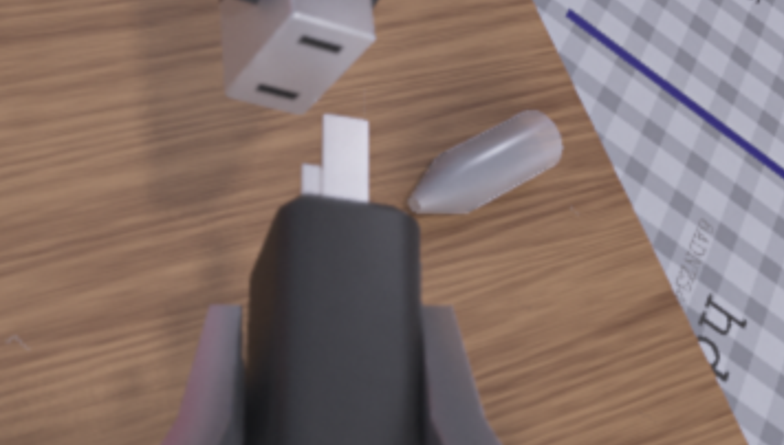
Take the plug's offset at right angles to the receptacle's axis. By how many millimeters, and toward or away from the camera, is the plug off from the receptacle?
5.8 mm away from the camera.
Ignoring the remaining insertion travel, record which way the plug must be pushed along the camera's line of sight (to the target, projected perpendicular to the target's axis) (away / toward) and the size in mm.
Toward, 5.8 mm
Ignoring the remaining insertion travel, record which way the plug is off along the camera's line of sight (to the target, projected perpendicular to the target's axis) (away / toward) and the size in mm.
Away, 5.8 mm
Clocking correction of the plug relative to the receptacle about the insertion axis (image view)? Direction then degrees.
CW 16.0 deg
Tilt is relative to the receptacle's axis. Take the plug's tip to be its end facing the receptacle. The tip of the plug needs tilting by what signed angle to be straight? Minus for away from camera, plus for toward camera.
+3.5°
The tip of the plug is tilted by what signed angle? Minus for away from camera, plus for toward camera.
-3.5°
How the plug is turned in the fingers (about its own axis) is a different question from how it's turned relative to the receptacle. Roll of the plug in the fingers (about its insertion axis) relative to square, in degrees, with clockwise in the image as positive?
14.4°
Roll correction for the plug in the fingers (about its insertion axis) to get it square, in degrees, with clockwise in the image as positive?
-14.4°
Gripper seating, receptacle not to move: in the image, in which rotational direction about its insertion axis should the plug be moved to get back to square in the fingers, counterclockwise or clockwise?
Counterclockwise
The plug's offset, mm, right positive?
4.0 mm
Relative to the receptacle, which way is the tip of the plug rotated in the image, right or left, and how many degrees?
Right, 5.3 degrees
